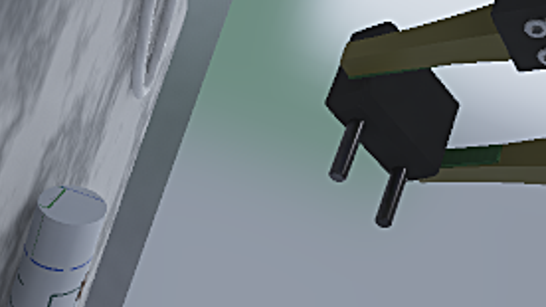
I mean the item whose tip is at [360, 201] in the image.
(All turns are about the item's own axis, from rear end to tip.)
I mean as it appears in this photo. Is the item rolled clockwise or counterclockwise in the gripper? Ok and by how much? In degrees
counterclockwise, 10°
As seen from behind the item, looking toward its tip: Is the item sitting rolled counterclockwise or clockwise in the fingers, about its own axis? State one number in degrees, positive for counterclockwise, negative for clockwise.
-10
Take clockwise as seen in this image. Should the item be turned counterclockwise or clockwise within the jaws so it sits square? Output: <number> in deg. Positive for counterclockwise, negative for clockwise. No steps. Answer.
-10
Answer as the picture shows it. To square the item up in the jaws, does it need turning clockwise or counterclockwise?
clockwise
